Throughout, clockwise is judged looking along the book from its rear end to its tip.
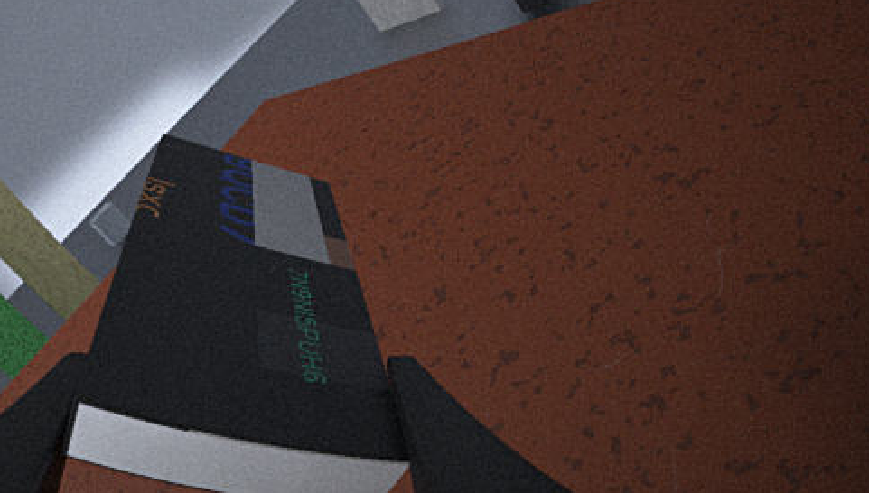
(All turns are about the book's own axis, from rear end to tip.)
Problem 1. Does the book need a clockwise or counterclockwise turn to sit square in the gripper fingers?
Counterclockwise
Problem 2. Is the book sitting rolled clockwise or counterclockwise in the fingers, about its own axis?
Clockwise
